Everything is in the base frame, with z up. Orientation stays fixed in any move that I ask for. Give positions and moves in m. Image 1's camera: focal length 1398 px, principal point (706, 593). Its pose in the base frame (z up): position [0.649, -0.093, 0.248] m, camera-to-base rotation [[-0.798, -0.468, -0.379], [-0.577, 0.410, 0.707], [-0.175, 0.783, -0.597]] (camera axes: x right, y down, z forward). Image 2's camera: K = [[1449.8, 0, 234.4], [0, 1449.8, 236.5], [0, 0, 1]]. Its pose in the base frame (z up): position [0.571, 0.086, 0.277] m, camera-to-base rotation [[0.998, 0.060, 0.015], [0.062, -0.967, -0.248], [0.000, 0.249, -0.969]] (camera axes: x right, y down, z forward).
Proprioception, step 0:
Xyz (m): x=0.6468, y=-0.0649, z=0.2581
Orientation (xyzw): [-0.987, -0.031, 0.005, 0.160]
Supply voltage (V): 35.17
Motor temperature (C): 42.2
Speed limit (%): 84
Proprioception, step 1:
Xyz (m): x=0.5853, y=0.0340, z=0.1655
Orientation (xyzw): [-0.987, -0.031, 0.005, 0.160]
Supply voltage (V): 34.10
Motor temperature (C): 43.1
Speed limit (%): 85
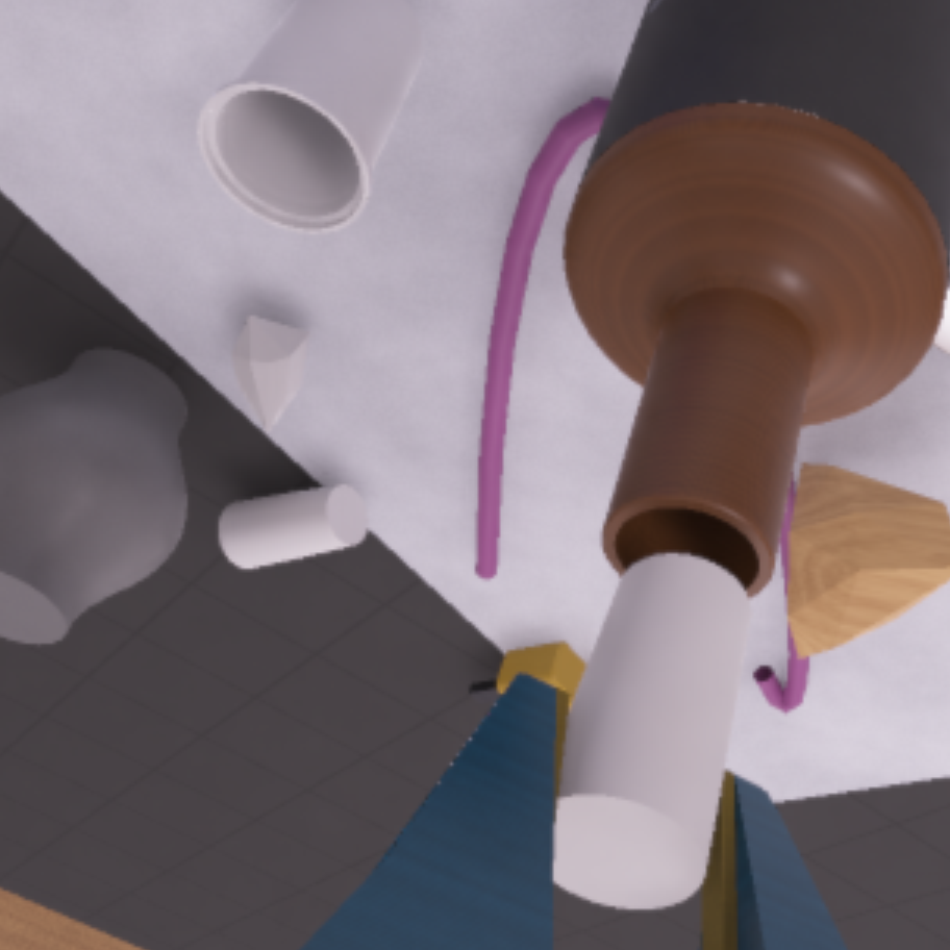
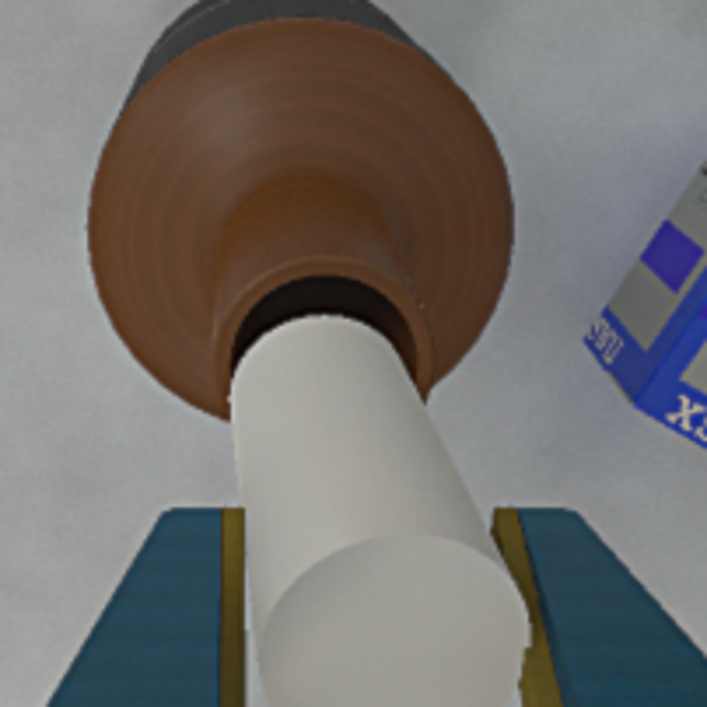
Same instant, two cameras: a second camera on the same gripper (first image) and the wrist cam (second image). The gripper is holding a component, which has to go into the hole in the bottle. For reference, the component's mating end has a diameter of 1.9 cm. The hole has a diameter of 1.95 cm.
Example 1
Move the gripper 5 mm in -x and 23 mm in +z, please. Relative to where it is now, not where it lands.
x=-0.0050, y=0.0000, z=0.0230
